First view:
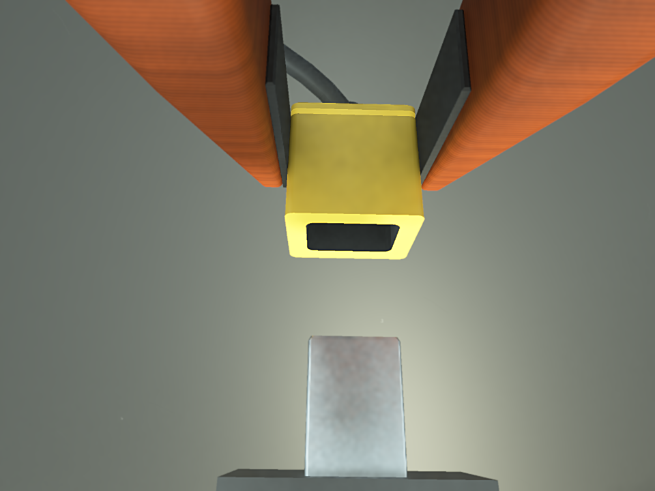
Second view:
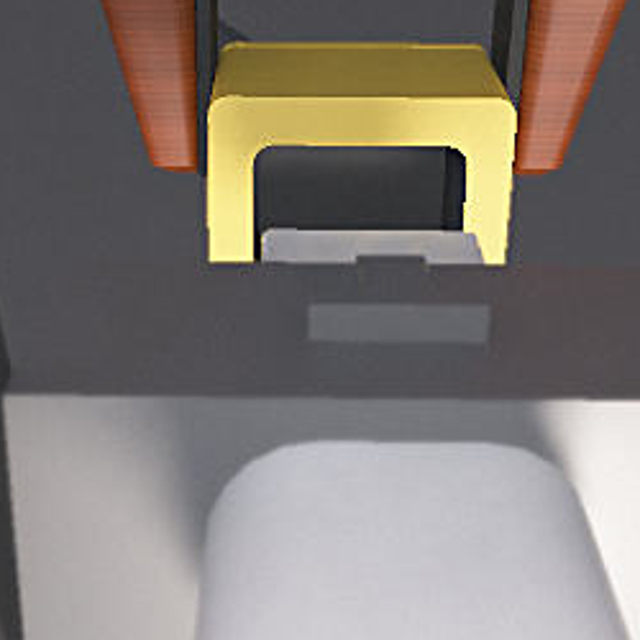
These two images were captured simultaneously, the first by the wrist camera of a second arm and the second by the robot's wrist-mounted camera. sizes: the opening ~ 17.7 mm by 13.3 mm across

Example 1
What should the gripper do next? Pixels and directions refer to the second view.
It's lined up and straight, so push it straight in.
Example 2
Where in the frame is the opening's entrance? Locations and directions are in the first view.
[351, 238]
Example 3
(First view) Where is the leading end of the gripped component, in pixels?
[352, 342]
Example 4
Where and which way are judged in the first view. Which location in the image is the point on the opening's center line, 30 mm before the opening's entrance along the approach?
[352, 398]
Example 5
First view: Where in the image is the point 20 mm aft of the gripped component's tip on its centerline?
[353, 467]
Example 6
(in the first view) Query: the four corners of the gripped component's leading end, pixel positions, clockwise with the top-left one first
[310, 335], [398, 336], [388, 348], [311, 347]
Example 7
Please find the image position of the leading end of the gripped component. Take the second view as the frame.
[366, 305]
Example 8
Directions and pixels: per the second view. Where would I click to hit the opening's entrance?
[357, 230]
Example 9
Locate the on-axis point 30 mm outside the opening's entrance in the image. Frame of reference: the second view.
[371, 348]
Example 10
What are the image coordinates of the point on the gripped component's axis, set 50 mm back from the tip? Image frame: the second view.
[402, 617]
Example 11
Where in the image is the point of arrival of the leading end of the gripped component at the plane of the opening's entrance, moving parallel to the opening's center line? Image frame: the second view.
[357, 230]
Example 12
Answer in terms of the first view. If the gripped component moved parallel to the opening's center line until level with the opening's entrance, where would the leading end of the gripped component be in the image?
[351, 238]
